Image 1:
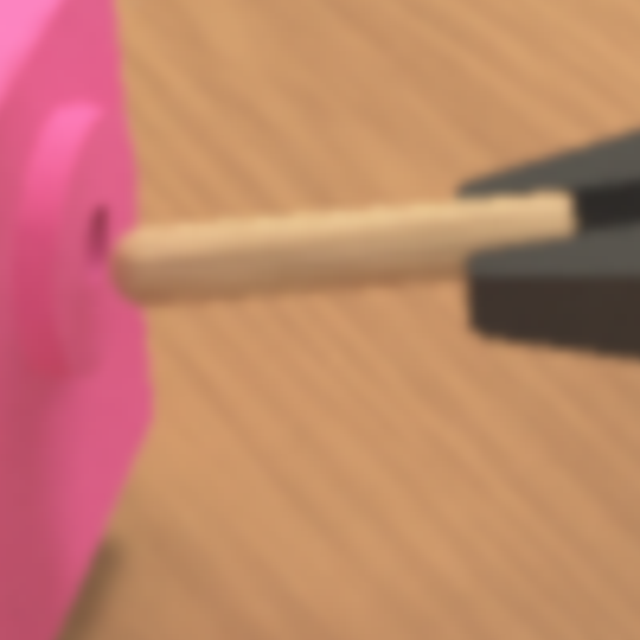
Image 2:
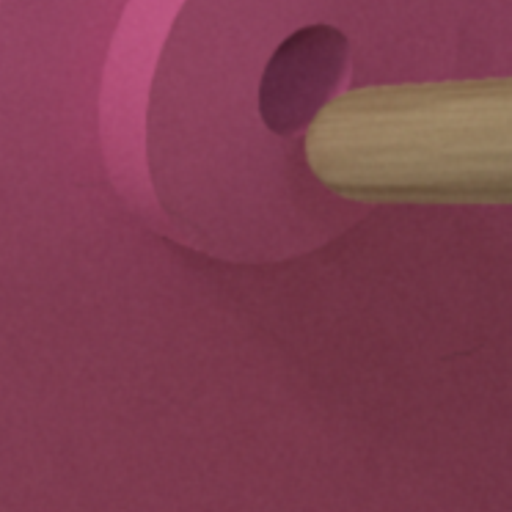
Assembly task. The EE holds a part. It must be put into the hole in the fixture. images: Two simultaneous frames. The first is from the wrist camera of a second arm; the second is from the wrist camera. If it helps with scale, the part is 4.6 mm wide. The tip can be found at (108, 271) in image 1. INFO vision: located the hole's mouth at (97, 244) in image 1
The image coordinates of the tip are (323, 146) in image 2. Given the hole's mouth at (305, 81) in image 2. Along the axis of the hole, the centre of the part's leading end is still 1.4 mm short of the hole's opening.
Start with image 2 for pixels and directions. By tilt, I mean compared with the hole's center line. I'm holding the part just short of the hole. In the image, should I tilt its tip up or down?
Up
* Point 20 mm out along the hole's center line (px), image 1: (433, 280)
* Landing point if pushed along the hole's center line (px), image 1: (85, 269)
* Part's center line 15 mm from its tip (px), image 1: (368, 249)
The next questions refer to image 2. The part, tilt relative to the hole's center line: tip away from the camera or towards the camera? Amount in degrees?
5° away
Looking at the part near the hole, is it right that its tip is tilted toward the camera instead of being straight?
No
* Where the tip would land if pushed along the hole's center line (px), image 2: (293, 137)
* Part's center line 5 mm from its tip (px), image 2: (441, 142)
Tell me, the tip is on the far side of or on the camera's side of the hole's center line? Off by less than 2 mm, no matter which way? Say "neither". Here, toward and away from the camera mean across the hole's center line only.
neither
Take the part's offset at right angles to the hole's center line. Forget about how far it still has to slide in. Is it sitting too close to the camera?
No
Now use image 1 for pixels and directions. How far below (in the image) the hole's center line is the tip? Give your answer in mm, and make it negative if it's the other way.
1.5
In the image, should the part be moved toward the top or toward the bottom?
Top
